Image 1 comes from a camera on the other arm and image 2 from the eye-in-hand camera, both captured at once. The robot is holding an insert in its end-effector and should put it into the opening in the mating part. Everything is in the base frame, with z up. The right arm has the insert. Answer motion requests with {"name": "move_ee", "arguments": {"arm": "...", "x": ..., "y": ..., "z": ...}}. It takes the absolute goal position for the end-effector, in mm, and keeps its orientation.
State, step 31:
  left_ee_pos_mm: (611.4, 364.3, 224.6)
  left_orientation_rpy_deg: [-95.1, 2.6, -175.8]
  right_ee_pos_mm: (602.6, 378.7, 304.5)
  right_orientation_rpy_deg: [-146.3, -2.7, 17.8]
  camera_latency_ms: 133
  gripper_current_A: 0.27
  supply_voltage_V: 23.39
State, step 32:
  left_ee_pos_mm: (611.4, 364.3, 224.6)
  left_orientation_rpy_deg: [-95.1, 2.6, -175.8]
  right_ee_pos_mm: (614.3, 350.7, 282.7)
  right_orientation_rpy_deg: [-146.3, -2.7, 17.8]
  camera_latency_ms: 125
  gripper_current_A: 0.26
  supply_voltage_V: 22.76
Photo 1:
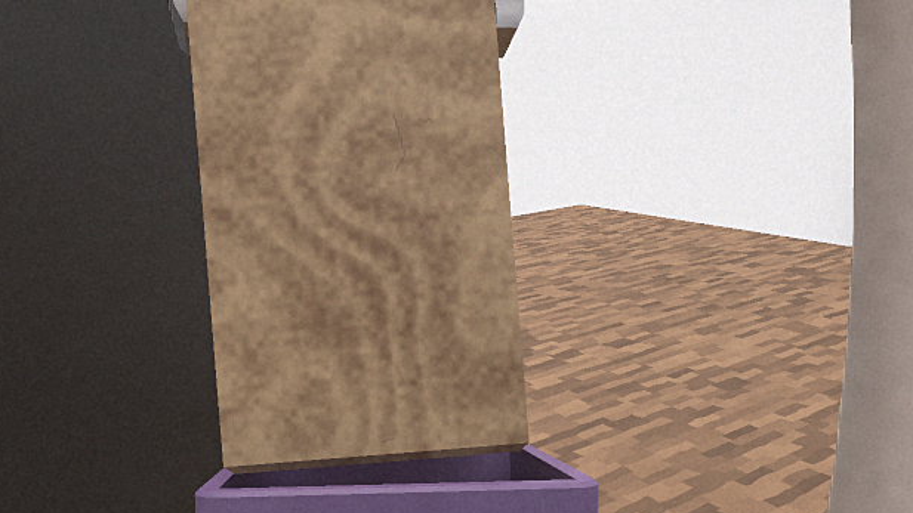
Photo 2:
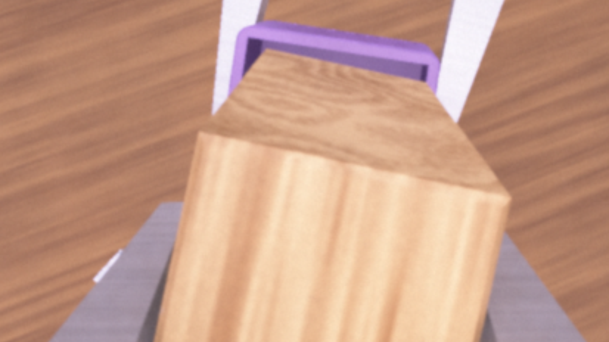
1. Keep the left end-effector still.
{"name": "move_ee", "arguments": {"arm": "left", "x": 611.4, "y": 364.3, "z": 224.6}}
